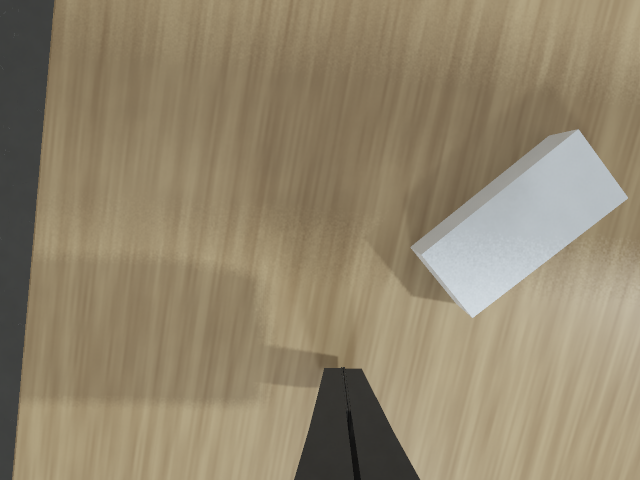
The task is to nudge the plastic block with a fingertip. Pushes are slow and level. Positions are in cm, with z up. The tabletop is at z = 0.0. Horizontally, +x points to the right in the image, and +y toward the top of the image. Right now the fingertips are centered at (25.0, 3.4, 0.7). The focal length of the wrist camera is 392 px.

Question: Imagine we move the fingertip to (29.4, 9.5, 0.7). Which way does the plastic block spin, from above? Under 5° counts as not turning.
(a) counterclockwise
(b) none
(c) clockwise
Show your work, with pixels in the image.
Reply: The push goes from (342, 383) to (466, 225).
In the image, it goes mostly up.
The center of mass is at (511, 224).
The push's line passes left of the center of mass.
Pushing up, left of the center of mass, turns it clockwise.
Answer: c
